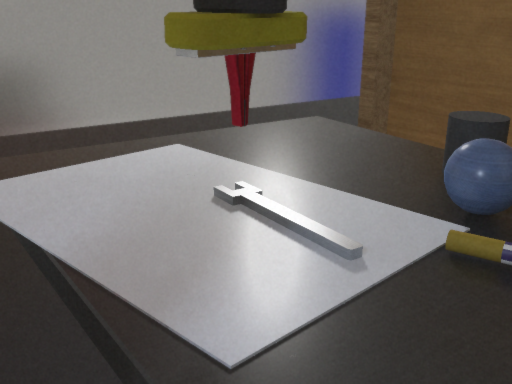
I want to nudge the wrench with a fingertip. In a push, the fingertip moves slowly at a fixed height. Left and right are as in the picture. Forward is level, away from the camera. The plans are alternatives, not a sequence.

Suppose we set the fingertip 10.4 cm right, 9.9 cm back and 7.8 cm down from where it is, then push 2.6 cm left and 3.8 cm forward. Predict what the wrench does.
It slides along with almost no turn.

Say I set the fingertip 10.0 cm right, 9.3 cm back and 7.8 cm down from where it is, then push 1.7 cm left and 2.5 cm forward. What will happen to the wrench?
It slides along with almost no turn.

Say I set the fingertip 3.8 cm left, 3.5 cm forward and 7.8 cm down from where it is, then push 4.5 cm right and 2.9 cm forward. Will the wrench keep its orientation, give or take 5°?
No.

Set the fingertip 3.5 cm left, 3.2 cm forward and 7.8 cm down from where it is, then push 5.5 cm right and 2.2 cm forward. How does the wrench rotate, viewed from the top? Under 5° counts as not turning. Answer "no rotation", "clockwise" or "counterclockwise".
clockwise

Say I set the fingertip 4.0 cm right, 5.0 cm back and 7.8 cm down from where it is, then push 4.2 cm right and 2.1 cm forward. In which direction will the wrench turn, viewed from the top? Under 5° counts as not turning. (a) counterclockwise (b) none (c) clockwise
a

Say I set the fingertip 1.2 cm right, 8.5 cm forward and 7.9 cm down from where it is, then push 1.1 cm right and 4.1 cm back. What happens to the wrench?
It slides along with almost no turn.

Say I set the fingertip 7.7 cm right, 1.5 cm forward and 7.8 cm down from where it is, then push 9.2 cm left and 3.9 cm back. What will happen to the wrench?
It slides, and turns clockwise by about 40° (seen from above).

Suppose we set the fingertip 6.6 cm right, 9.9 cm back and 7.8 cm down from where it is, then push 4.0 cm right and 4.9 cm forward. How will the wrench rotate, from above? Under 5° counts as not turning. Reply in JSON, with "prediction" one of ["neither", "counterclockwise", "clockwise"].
{"prediction": "counterclockwise"}

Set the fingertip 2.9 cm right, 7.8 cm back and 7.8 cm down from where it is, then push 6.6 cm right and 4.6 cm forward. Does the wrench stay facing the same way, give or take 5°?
No

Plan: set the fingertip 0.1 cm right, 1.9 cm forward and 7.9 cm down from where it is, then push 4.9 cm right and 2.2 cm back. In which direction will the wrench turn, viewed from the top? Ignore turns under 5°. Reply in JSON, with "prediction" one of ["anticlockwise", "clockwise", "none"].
{"prediction": "none"}
